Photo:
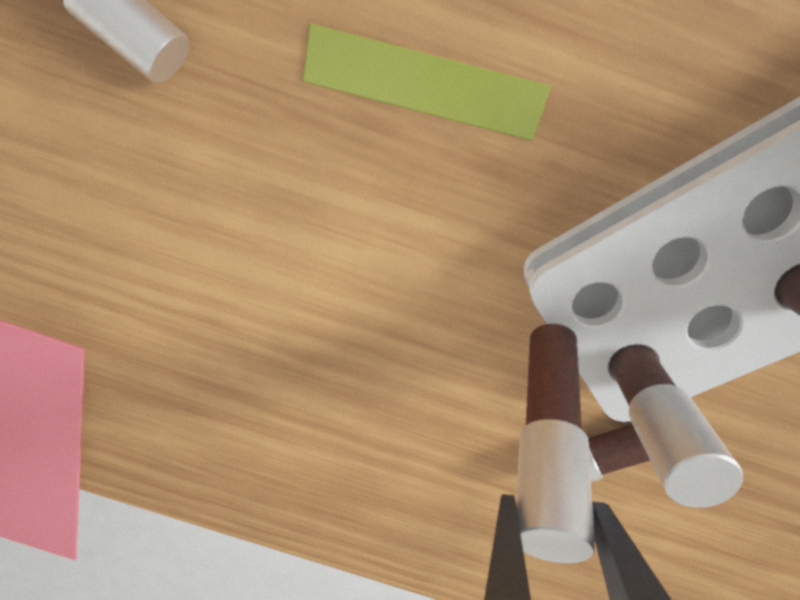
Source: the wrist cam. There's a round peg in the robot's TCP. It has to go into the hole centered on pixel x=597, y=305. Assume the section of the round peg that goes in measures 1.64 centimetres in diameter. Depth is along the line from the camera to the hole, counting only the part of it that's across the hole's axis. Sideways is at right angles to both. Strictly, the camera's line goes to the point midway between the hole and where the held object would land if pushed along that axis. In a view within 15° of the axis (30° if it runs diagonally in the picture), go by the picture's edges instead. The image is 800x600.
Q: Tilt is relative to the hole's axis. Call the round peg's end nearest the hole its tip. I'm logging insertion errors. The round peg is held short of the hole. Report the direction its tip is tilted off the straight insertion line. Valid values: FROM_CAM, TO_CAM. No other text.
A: TO_CAM

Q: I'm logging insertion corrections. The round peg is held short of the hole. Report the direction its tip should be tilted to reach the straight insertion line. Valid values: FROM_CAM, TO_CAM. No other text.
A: FROM_CAM

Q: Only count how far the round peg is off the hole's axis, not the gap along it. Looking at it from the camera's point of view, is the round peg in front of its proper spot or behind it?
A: behind

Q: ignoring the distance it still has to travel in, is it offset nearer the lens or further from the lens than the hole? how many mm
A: further from the lens, 3.2 mm

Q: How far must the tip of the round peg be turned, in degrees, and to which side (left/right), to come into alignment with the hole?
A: 14 degrees, left

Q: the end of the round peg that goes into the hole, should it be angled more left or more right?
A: left

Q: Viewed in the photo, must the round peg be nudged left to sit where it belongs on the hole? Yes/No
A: No
